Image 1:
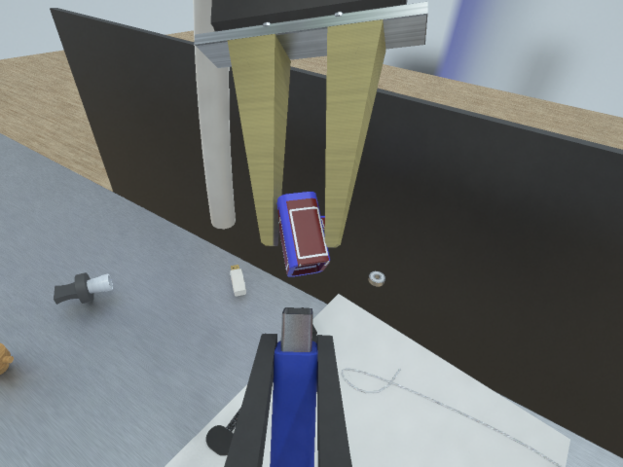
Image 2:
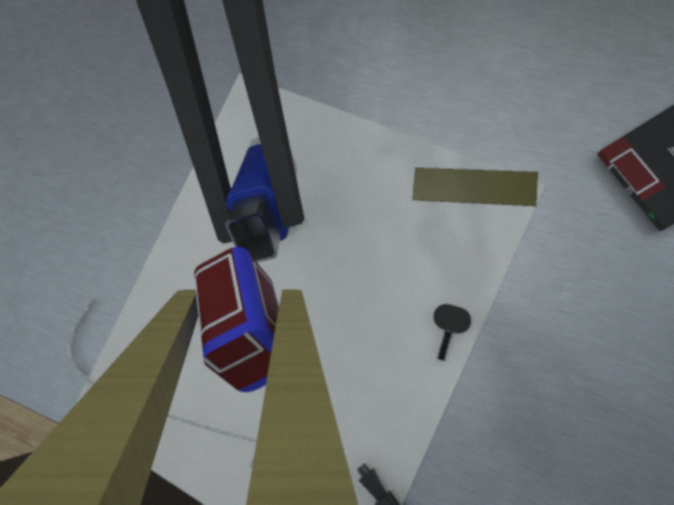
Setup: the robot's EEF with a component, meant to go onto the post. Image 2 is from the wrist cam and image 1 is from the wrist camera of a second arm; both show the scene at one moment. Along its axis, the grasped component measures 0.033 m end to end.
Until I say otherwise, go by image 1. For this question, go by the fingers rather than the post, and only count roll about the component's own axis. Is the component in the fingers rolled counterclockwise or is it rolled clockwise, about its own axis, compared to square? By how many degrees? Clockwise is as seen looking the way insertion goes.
counterclockwise, 23.4°
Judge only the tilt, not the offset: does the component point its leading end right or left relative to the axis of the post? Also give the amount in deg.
right, 12.5°
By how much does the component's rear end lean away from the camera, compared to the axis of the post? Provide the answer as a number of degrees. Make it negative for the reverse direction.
14.1
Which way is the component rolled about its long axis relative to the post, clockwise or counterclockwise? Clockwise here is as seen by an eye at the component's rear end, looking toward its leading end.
counterclockwise
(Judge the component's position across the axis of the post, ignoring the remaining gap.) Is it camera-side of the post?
No.
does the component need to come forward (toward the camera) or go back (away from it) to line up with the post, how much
forward, 2.1 mm
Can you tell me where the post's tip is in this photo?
(297, 310)
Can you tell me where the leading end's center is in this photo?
(308, 269)
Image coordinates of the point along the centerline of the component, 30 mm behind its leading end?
(296, 209)
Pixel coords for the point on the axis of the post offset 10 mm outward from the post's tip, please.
(298, 288)
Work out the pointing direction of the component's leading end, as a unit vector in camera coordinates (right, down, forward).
[0.19, 0.94, -0.29]
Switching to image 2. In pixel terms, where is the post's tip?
(251, 239)
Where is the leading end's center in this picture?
(234, 278)
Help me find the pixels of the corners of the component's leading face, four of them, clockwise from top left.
(187, 269), (240, 241), (277, 286), (229, 311)
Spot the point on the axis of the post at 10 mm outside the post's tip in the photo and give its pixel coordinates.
(247, 255)
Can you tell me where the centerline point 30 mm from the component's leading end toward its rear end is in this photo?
(249, 353)
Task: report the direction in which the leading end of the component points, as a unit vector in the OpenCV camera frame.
[-0.28, -0.64, 0.71]
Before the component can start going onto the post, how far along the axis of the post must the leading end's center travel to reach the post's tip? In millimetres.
18.6 mm
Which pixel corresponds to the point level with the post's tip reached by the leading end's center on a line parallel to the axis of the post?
(243, 247)
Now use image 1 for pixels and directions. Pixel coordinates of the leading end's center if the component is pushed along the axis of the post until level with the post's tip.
(306, 310)
